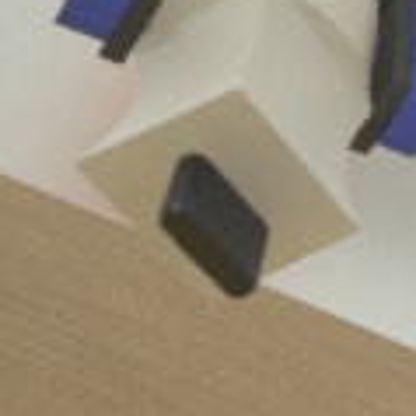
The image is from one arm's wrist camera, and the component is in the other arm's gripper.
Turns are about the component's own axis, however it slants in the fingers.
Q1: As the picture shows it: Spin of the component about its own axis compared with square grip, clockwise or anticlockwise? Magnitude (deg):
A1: 32 degrees clockwise
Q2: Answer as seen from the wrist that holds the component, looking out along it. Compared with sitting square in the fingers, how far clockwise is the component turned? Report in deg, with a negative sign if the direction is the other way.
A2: -32
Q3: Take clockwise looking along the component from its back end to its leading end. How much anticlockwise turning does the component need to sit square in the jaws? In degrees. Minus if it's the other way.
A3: -32
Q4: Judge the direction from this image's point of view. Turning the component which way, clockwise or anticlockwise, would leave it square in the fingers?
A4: Anticlockwise
